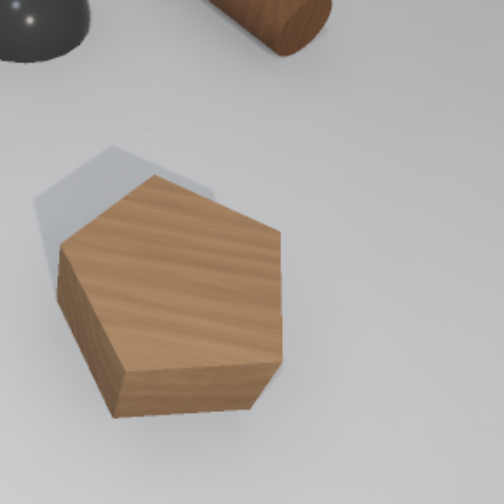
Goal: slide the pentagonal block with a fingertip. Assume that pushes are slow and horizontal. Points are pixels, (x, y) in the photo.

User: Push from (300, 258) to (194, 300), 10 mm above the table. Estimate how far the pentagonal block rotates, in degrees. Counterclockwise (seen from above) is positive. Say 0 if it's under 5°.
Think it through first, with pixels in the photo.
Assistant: In the photo, it goes mostly left.
The center of mass is at (169, 298). Projected to the push's height, it's at (165, 310).
The push's line passes through the center of mass.
Pushing left, through the center of mass, slides it with almost no turn.
Answer: 0
